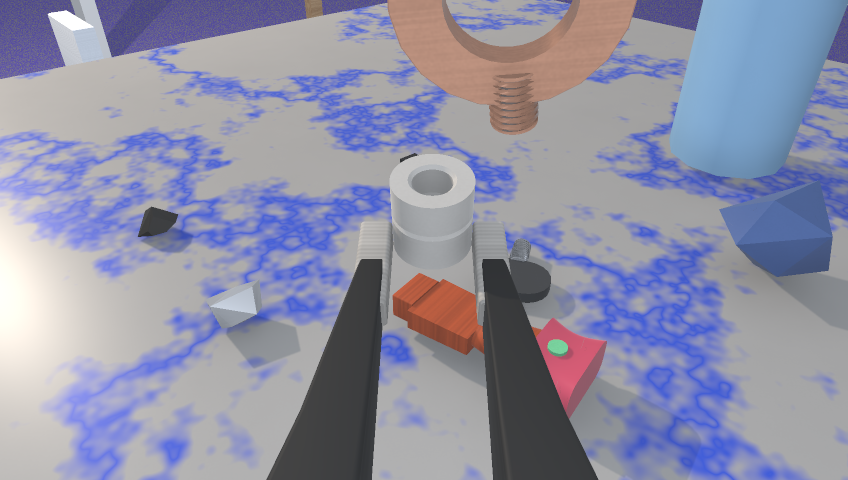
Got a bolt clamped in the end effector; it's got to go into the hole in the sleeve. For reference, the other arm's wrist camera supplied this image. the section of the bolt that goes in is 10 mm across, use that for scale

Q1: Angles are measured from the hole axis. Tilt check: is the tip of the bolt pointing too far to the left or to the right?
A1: right
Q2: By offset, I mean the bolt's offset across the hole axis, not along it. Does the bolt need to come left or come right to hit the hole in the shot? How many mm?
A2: Left, 17.9 mm
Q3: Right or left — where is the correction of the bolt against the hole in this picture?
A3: Left
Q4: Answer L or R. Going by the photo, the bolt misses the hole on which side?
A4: R
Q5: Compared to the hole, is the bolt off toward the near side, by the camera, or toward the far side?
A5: Toward the near side, 15.0 mm.
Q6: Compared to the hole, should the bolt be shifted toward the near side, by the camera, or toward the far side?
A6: Toward the far side, 15.0 mm.
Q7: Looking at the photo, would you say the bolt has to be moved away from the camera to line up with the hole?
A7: Yes
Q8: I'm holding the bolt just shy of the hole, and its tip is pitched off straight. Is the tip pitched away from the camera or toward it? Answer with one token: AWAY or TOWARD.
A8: AWAY
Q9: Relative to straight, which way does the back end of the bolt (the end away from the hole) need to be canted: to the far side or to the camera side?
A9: Far side
